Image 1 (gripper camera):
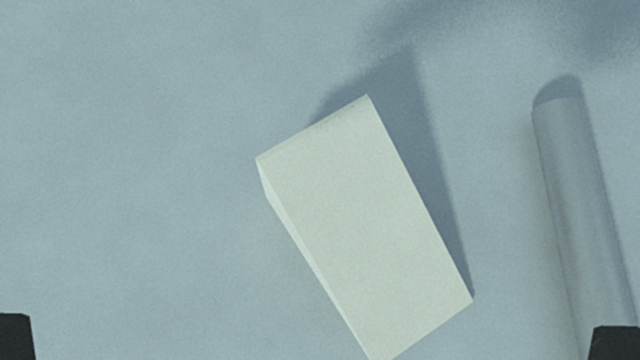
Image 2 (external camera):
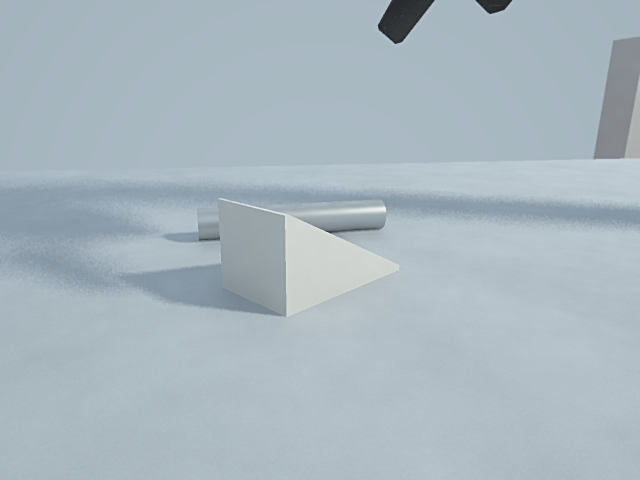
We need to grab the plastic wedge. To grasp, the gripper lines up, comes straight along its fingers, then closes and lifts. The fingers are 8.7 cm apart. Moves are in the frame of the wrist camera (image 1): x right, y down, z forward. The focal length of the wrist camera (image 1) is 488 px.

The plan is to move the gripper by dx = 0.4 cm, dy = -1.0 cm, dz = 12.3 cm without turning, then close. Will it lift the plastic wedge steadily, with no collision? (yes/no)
no

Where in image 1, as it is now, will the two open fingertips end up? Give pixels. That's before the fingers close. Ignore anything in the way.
(219, 221) and (432, 226)
